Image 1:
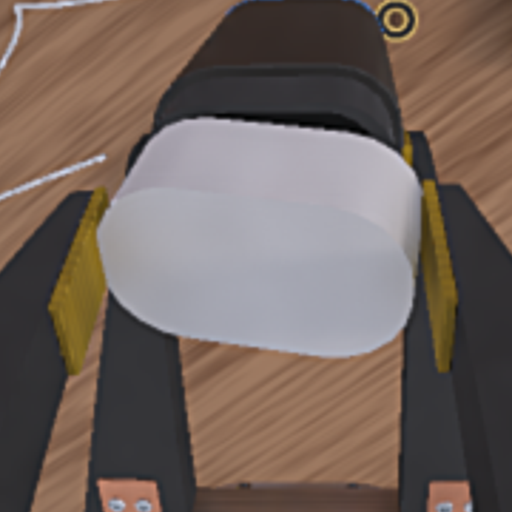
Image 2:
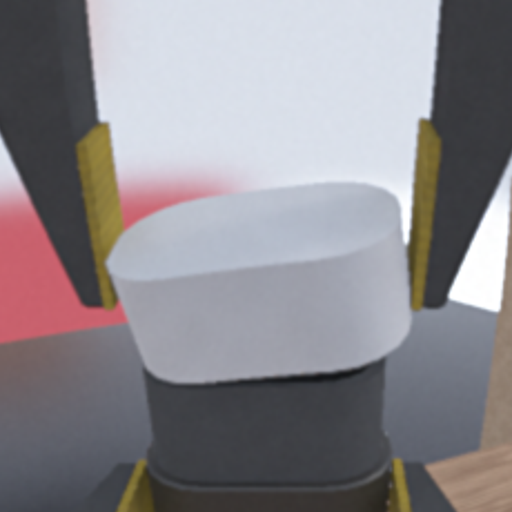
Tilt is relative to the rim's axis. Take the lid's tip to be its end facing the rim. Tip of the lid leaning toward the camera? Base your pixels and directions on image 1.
Yes

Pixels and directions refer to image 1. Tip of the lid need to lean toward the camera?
No

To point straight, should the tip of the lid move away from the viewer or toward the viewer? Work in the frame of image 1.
away

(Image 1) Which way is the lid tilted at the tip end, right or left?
Right

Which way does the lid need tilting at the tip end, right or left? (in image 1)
Left

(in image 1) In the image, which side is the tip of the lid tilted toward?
Right

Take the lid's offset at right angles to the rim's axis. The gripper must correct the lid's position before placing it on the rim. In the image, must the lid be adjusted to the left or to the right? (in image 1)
To the left

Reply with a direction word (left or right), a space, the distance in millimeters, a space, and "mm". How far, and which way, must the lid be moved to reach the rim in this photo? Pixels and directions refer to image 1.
left 3.0 mm

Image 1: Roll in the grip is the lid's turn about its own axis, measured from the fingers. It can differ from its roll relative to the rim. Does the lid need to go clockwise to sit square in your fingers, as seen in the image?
No

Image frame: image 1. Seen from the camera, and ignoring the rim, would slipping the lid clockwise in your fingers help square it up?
No

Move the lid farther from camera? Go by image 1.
No

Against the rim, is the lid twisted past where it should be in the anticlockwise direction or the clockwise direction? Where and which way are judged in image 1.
clockwise

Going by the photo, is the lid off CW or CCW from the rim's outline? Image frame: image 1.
It's off 4° CW.

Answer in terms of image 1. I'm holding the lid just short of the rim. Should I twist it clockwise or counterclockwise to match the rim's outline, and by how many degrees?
Counterclockwise, 4 degrees.
